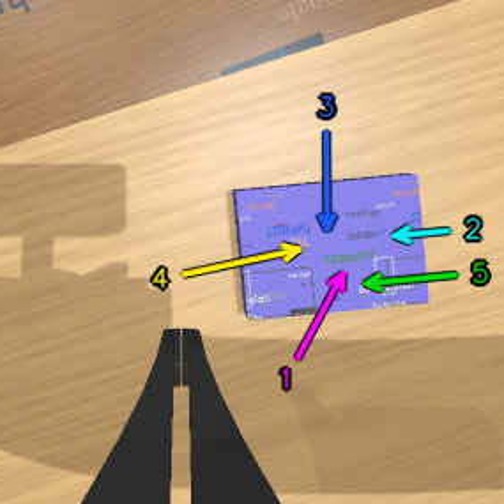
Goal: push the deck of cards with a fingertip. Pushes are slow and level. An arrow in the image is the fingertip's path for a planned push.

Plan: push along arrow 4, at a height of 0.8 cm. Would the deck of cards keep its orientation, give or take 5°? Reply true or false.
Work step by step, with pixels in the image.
The push goes from [184, 274] to [298, 249].
In the image, it goes mostly right.
The center of mass is at [327, 244].
The push's line passes through the center of mass.
Pushing right, through the center of mass, slides it with almost no turn.
Answer: true
